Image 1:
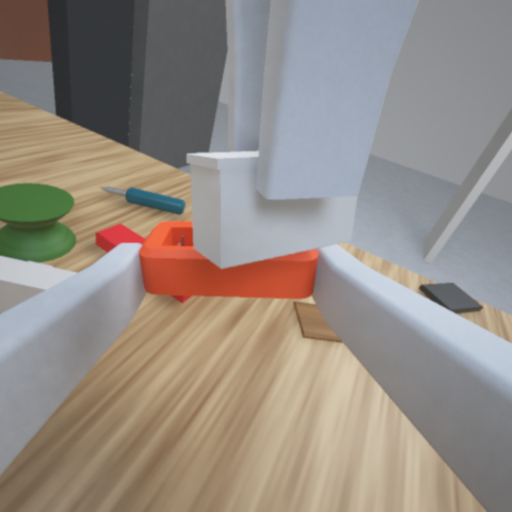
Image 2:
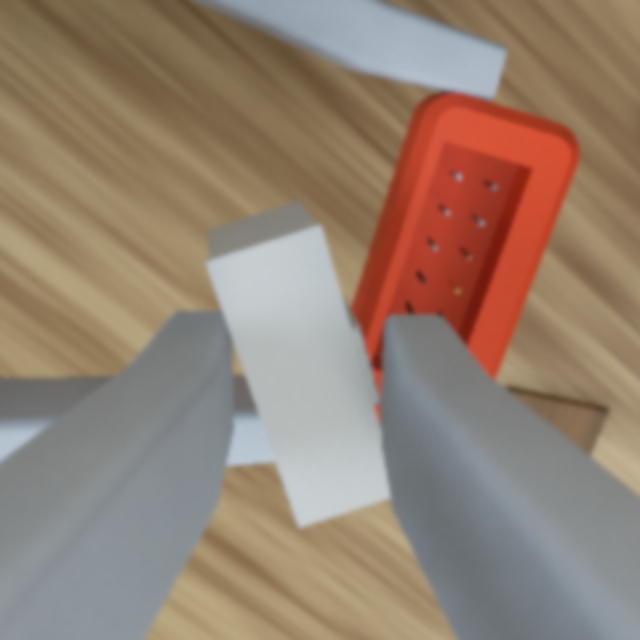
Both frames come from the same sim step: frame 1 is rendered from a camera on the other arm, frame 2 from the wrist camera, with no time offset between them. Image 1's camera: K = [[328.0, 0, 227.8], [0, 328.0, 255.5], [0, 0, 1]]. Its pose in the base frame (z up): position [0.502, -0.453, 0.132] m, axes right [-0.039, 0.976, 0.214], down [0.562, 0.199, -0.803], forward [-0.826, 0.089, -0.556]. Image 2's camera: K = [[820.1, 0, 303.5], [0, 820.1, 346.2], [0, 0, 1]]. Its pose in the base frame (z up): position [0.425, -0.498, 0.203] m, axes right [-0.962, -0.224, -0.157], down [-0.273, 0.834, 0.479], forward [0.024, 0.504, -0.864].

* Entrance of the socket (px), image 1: (225, 236)
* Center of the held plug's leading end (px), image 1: (275, 245)
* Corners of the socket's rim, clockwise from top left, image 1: (171, 226), (283, 228), (286, 248), (161, 245)
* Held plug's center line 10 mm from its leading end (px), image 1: (277, 206)
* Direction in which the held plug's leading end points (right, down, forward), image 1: [0.00, 0.93, 0.36]
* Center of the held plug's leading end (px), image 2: (291, 331)
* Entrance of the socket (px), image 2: (448, 271)
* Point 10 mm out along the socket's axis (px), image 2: (458, 285)
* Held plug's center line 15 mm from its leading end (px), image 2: (302, 365)
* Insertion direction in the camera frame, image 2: [0.01, -0.30, 0.95]
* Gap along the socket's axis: 8.5 mm
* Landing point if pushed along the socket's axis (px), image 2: (292, 317)
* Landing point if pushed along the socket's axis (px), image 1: (273, 273)
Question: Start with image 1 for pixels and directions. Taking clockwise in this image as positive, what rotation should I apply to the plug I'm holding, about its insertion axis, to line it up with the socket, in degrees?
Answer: +33°
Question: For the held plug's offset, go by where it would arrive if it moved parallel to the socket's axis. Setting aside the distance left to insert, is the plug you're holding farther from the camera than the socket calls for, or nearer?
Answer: Nearer
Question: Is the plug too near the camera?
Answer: Yes
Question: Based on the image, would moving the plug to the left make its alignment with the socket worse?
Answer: No
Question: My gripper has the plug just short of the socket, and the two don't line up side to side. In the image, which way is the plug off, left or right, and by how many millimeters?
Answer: Right, 14.5 mm
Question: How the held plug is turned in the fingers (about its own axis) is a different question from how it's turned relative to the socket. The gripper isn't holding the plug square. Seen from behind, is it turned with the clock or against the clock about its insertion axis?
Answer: It's turned against the clock.
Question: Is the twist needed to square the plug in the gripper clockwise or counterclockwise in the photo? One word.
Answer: clockwise
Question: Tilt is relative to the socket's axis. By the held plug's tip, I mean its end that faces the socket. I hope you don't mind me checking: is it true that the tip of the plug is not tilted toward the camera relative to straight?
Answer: No
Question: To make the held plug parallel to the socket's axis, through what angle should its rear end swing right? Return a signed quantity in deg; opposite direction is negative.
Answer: 0
